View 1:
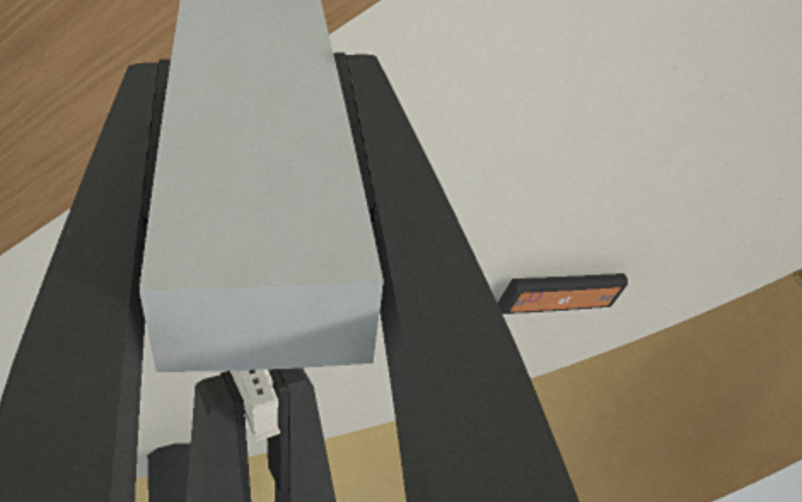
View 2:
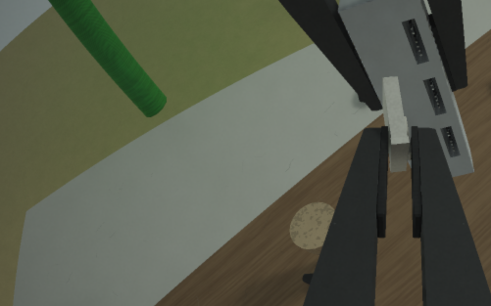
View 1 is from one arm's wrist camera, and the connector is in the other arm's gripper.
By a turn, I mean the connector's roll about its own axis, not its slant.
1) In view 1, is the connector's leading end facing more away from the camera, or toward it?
Toward
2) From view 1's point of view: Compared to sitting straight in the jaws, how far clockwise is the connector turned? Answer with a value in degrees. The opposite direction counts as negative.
-1.8
